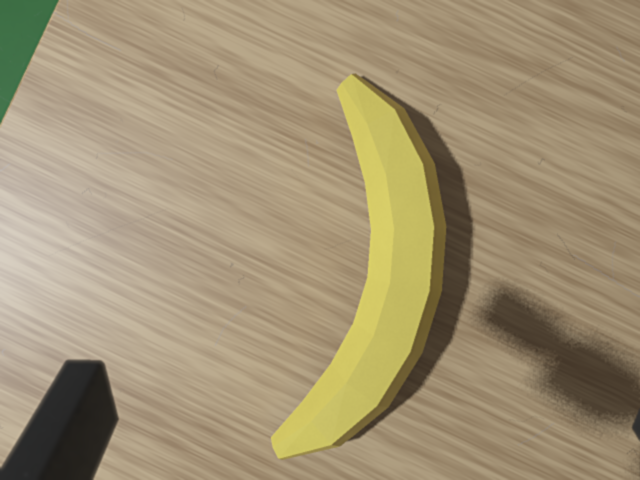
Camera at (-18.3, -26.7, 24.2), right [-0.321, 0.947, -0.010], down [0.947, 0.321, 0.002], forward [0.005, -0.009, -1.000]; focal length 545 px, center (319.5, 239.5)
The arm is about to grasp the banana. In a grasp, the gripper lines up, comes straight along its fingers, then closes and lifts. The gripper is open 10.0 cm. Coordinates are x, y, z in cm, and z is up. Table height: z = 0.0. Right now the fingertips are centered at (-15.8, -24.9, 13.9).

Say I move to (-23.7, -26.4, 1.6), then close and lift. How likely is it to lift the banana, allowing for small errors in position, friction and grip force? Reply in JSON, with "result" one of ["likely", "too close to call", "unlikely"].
{"result": "too close to call"}

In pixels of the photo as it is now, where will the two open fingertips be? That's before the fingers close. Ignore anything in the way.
(254, 115) and (496, 117)

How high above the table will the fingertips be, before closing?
1.6 cm
